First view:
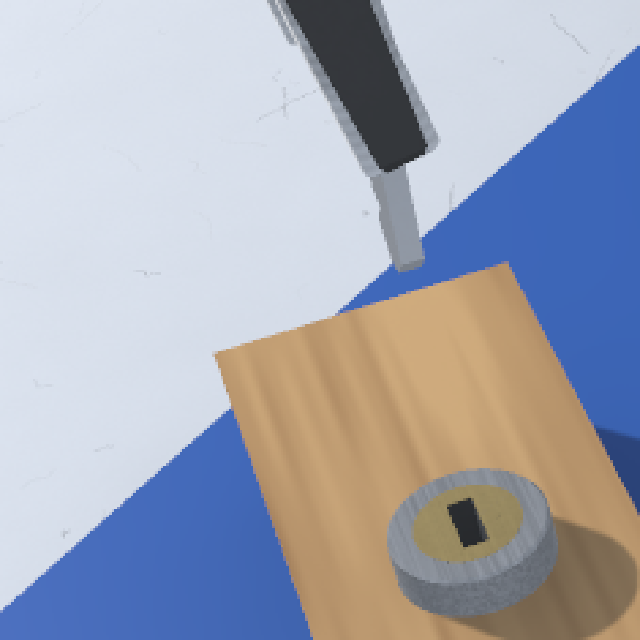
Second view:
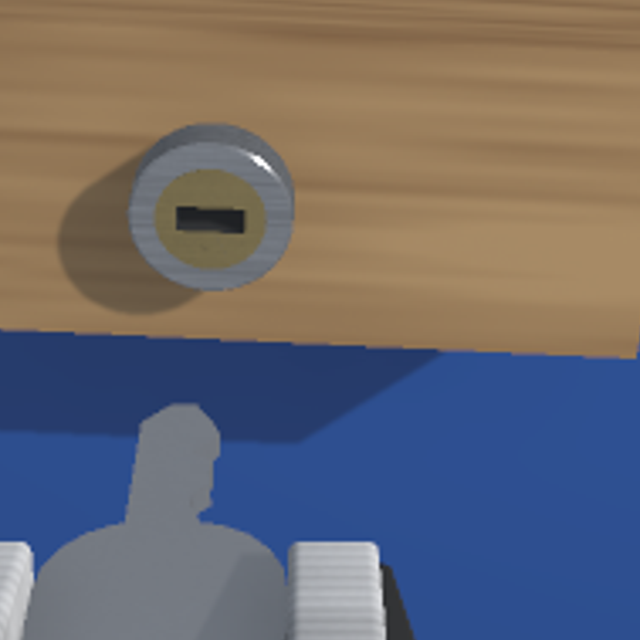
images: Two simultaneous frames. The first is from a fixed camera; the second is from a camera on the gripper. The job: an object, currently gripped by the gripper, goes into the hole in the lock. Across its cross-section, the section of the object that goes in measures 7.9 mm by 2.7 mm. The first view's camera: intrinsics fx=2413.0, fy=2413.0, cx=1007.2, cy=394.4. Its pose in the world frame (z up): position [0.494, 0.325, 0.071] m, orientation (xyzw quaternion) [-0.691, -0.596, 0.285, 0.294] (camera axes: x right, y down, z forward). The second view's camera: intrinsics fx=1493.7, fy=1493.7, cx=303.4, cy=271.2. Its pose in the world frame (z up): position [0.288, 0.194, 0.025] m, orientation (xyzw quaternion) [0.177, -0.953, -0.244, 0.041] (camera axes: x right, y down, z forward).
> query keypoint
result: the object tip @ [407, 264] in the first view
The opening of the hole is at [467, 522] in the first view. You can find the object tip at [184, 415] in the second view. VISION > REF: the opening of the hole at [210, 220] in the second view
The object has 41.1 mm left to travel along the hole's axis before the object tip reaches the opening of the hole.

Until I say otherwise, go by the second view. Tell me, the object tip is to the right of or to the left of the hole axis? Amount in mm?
0 mm
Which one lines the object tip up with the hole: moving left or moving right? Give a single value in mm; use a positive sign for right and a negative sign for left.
0
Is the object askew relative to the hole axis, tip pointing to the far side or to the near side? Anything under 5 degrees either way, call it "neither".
neither
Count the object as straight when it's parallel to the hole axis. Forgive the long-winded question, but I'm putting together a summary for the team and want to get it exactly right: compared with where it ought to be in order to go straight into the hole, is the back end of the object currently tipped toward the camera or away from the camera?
Away
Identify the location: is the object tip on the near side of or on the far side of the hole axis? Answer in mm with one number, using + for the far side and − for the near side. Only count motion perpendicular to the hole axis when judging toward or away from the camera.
1
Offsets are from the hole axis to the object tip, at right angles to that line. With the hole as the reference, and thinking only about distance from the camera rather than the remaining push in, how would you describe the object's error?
Further from the camera than the target
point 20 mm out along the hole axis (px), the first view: [435, 404]
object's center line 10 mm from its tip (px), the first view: [391, 193]
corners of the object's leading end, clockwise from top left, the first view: [392, 262], [415, 255], [421, 266], [398, 273]
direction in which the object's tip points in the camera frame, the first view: [0.01, 0.76, 0.65]
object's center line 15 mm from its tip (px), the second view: [172, 513]
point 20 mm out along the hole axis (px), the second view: [199, 300]
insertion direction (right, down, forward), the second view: [0.01, -0.48, 0.88]
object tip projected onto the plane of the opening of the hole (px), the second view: [210, 227]
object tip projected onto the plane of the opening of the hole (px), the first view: [475, 519]
